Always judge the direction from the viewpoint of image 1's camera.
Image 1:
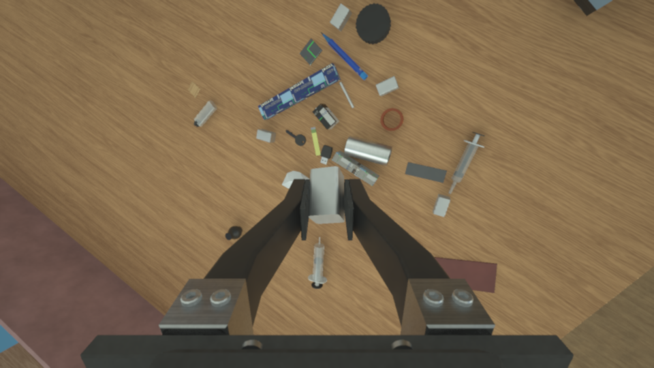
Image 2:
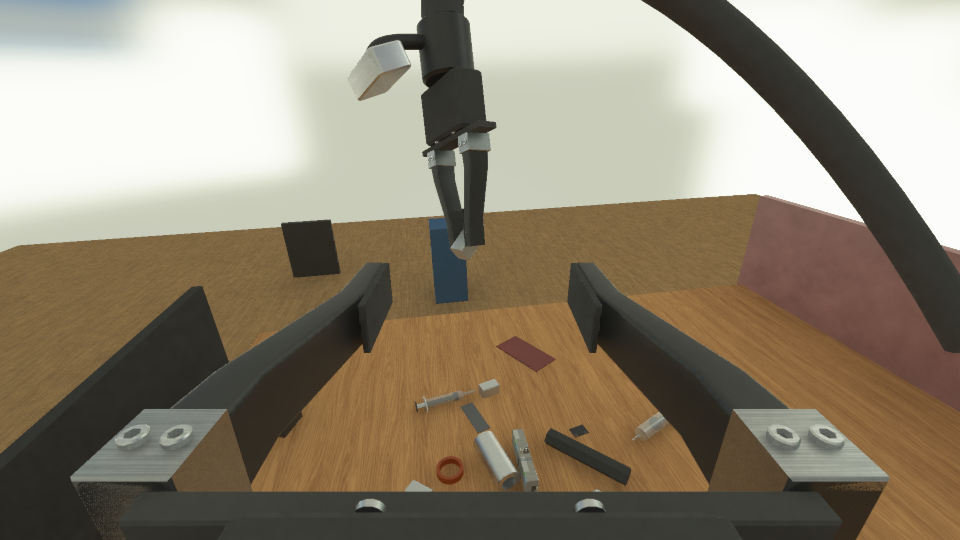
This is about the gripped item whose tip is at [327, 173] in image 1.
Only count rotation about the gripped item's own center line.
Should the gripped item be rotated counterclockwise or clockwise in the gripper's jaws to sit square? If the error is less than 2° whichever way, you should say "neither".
Clockwise
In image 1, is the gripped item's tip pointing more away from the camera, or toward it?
Away
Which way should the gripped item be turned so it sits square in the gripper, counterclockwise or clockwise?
Clockwise
